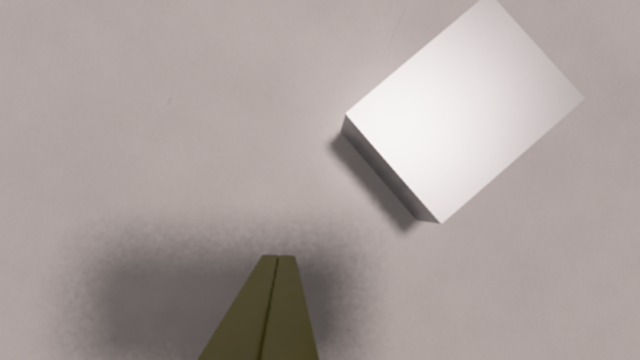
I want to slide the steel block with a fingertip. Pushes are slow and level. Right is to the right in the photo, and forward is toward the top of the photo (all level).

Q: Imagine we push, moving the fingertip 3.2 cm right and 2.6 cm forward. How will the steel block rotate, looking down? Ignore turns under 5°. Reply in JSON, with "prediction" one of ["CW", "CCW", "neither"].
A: {"prediction": "neither"}
